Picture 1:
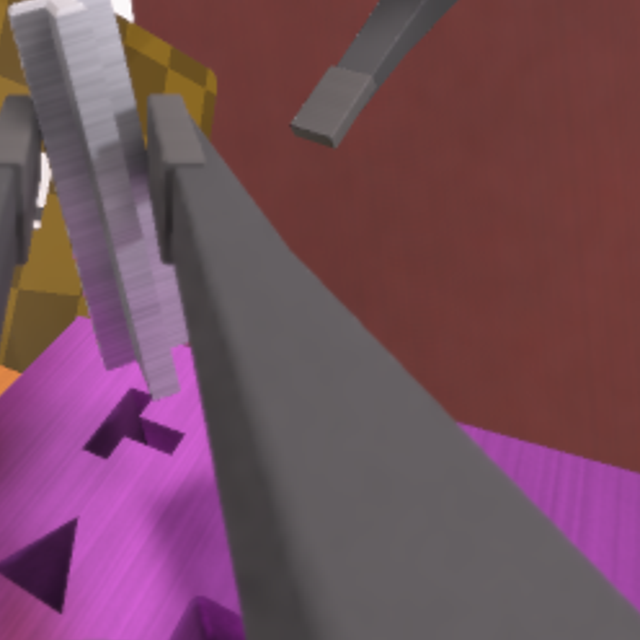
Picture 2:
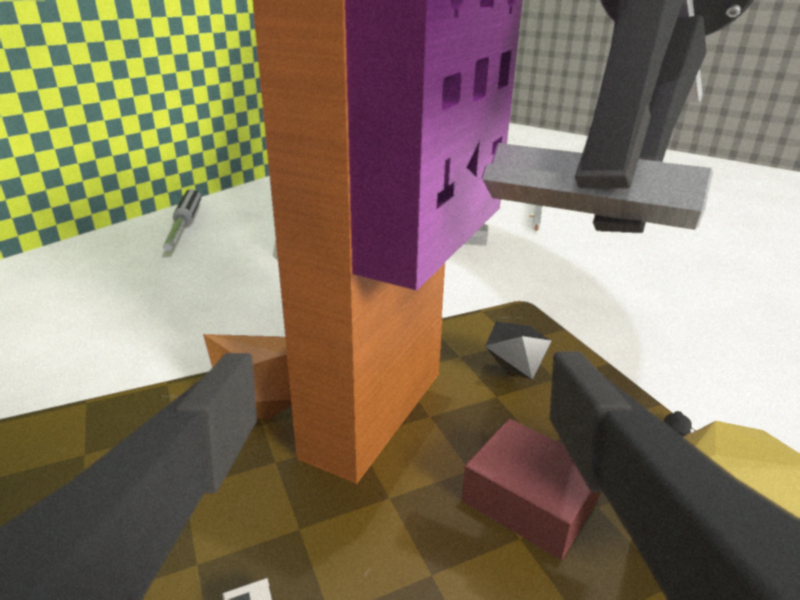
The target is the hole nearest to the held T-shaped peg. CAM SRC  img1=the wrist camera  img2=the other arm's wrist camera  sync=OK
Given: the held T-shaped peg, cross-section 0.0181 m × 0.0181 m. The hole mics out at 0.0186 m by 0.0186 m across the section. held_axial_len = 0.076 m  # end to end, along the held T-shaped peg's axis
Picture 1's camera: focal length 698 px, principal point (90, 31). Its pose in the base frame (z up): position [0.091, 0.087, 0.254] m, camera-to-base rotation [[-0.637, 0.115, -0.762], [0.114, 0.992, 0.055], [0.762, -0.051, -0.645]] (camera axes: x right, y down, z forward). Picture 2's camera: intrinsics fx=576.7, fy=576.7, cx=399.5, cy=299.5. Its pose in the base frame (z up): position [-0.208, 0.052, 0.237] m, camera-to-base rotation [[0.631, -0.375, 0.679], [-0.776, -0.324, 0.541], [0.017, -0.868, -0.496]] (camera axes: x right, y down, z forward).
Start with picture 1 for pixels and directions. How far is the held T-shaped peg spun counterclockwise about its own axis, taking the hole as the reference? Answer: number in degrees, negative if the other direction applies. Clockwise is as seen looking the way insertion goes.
-40
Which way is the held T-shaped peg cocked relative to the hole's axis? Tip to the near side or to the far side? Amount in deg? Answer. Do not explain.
Far side, 1°
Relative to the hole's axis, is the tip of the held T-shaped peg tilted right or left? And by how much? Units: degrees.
Left, 1°
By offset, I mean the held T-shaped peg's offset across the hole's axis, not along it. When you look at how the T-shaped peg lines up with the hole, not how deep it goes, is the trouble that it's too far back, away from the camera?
No
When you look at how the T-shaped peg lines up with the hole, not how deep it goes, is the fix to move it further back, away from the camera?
Yes
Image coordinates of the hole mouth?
(141, 430)
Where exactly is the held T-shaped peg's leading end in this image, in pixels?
(154, 368)
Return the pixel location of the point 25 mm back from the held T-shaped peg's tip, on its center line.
(126, 257)
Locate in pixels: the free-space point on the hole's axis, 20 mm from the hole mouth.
(119, 349)
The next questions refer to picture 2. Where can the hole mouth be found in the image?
(446, 181)
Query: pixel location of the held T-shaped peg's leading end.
(491, 167)
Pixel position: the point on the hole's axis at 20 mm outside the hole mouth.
(493, 189)
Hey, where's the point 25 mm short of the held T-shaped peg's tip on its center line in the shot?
(556, 175)
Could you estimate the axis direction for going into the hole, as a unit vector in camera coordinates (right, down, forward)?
[-0.89, -0.24, 0.39]
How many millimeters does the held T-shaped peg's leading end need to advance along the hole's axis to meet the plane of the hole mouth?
18 mm
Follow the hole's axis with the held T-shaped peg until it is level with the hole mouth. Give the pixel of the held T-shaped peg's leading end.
(448, 160)
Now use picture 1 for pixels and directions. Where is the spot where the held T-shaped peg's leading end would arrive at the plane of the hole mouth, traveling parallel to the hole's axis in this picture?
(174, 444)
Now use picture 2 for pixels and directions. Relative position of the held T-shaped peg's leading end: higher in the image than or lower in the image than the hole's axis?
Higher
